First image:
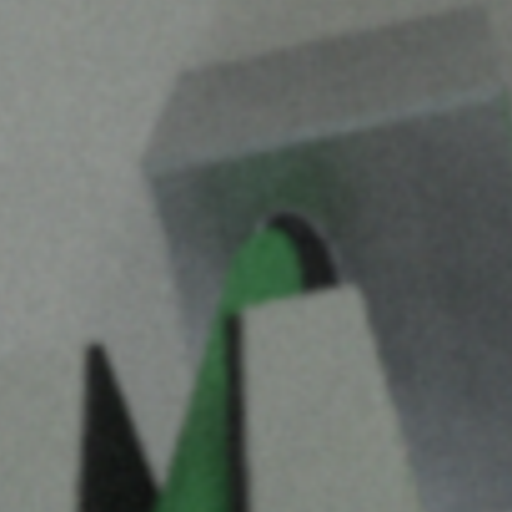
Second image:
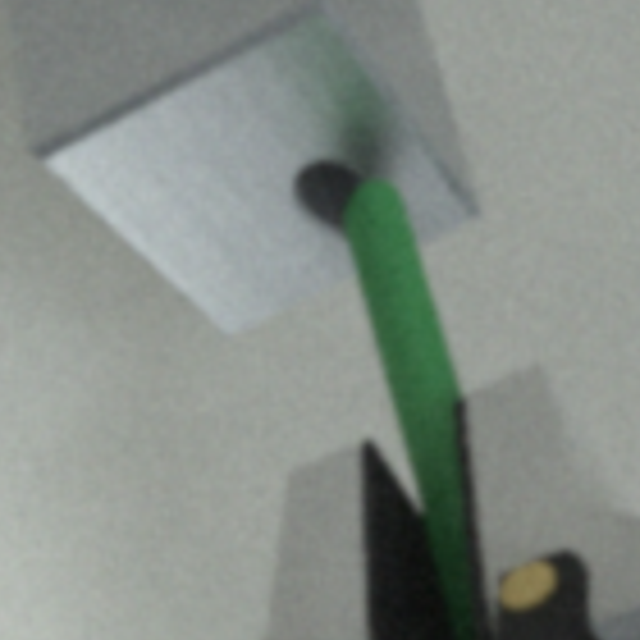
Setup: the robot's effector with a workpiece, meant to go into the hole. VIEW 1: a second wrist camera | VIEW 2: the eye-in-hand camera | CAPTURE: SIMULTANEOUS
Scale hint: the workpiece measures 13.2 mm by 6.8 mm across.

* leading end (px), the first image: [260, 300]
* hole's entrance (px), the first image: [299, 285]
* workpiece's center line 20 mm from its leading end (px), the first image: [239, 387]
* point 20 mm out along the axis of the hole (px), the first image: [288, 367]
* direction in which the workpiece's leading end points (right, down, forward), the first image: [0.12, -0.18, 0.98]
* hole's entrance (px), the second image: [338, 201]
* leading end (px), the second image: [375, 221]
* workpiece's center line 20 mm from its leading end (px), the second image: [418, 371]
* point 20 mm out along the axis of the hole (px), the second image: [375, 349]
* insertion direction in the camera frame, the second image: [-0.18, -0.85, 0.49]
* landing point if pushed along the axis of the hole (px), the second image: [367, 192]
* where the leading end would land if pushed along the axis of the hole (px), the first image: [263, 284]
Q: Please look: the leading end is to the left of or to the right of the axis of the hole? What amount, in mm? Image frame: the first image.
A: 3.2 mm left
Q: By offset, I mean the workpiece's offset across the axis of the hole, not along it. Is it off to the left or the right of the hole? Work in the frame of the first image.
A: left
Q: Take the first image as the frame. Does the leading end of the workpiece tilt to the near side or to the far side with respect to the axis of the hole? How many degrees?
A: 0°
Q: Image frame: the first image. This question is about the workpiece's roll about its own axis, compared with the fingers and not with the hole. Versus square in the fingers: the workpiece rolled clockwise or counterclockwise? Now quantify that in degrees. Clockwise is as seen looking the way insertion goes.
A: 24° clockwise
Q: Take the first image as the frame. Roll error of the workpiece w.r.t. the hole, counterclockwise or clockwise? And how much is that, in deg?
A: 24° clockwise
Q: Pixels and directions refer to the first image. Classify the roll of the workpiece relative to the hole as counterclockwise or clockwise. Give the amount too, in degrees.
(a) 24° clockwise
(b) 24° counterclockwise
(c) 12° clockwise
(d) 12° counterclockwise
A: a
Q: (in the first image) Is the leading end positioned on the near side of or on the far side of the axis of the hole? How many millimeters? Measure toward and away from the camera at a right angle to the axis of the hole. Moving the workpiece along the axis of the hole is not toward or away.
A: 0.5 mm to the far side
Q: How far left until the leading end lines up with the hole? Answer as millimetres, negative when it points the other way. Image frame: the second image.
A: 3.3
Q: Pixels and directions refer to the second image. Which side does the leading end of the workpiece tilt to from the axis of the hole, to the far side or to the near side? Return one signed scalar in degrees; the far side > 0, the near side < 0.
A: 0
